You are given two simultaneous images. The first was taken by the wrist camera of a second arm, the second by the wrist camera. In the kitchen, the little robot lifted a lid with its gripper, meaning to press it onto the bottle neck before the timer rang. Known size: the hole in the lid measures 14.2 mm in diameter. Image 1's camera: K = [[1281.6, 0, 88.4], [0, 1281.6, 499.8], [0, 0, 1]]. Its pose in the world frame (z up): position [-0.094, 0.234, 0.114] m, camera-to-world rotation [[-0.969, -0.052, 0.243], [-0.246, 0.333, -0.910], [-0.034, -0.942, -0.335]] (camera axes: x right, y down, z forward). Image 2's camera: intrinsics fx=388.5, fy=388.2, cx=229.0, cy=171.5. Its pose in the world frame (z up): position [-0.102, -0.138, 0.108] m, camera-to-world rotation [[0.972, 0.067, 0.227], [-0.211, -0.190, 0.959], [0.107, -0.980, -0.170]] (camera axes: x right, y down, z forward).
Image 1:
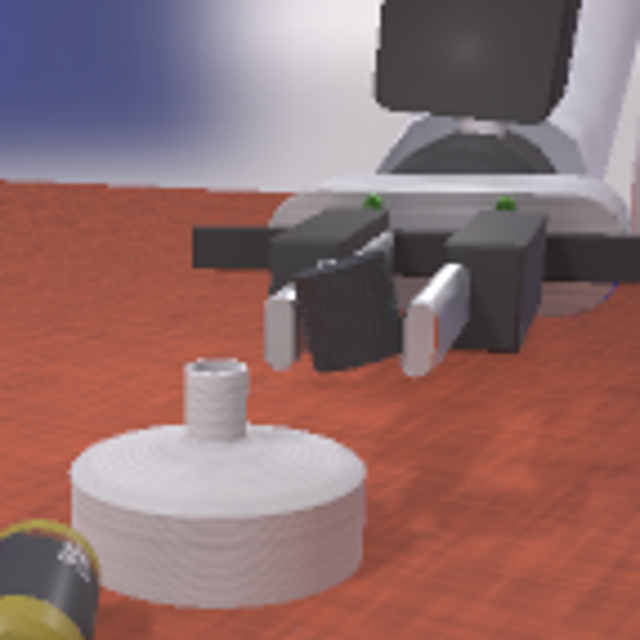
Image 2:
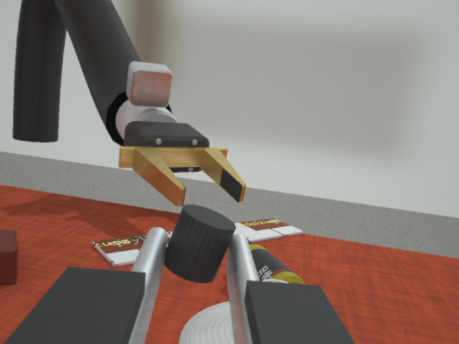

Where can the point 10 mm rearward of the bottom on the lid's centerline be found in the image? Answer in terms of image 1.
(349, 309)
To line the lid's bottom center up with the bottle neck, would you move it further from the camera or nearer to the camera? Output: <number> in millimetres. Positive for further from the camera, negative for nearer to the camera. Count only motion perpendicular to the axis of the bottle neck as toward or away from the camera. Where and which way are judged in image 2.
2.0
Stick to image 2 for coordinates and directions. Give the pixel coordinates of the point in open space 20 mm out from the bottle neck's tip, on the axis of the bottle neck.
(285, 230)
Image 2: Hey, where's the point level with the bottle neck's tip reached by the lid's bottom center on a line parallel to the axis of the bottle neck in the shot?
(187, 278)
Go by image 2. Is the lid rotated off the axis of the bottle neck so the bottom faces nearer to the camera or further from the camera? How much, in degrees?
2 degrees nearer
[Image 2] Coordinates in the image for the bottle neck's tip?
(277, 287)
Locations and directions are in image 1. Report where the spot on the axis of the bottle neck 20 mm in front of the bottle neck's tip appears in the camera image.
(216, 269)
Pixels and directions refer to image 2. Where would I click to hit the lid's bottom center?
(188, 267)
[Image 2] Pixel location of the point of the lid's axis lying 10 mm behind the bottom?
(199, 241)
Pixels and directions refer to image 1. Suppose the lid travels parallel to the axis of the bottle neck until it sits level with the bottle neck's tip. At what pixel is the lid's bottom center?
(360, 378)
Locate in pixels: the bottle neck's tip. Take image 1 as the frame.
(216, 366)
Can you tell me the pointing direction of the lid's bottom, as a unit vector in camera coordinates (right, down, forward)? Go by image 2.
[-0.38, 0.91, 0.15]
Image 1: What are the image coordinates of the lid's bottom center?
(361, 358)
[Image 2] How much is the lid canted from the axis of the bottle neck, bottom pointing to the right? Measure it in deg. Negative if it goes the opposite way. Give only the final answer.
-16
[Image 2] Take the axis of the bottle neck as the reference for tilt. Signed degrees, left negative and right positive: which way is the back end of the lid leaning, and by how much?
+16°
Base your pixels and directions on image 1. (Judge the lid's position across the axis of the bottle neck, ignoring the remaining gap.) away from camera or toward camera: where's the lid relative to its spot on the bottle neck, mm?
toward camera, 9.3 mm
